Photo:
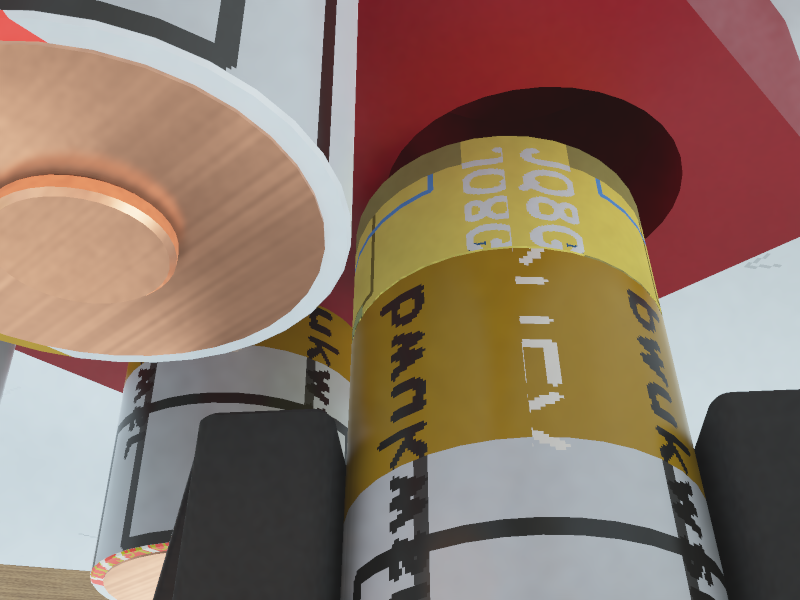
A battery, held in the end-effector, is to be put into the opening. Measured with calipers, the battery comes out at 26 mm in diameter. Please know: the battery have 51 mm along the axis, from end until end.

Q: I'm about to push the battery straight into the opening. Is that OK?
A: Not yet. Swing the battery's tail end 7° away from the viewer, pivoting on its tip. Move the battery 4 mm to the right and 3 mm toward the viewer. Then slide it straight in.
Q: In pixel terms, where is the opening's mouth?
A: (531, 196)
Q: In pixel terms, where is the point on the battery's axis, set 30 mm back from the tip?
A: (523, 542)
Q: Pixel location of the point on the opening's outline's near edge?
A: (524, 88)
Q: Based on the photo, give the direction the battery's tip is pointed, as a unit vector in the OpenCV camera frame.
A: [0.00, -0.76, 0.65]
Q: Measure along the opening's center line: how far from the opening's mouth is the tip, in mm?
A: 2 mm
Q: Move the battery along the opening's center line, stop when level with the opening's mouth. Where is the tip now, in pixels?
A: (494, 222)
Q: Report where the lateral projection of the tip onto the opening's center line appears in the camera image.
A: (534, 217)
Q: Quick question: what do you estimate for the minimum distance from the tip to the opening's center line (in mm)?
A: 5 mm
